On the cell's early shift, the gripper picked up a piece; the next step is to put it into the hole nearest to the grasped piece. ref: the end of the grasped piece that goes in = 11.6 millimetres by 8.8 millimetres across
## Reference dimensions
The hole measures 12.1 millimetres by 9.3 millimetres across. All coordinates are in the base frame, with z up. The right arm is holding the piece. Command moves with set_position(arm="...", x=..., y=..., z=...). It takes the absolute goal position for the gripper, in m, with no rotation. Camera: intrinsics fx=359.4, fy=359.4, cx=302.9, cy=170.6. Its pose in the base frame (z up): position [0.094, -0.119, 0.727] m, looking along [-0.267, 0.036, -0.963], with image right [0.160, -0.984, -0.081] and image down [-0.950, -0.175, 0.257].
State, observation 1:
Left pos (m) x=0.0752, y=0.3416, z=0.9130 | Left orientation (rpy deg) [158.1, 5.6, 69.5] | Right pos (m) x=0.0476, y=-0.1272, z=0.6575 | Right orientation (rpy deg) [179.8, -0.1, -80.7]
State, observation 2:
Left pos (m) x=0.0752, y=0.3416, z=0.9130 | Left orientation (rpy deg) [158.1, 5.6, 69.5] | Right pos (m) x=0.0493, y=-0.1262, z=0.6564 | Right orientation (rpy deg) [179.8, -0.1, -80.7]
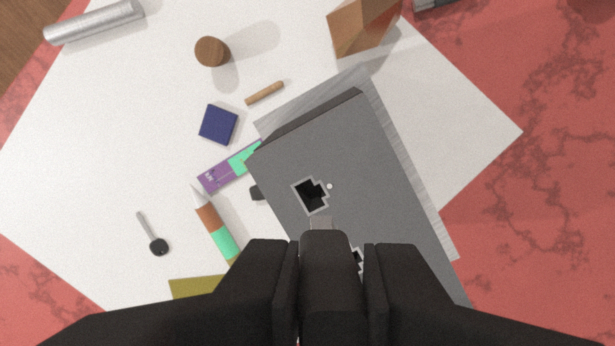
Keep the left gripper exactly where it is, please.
set_position(arm="left", x=0.0752, y=0.3416, z=0.9130)

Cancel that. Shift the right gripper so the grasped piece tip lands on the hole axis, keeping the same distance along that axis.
set_position(arm="right", x=0.0515, y=-0.1206, z=0.6564)

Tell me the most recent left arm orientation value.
[158.1, 5.6, 69.5]
